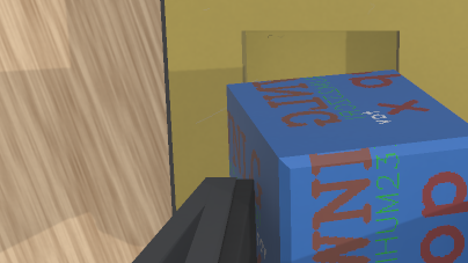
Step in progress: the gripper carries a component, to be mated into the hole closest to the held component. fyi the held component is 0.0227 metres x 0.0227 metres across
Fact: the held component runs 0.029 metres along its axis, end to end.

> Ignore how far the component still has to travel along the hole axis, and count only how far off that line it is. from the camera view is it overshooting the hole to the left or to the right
to the left
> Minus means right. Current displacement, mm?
0.9 mm
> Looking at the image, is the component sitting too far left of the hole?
Yes
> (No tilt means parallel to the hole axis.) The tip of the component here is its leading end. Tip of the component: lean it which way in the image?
Right
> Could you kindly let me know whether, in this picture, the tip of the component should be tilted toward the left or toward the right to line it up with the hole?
The tip should be tilted toward the right.
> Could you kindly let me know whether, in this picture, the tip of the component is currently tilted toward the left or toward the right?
The tip is tilted toward the left.
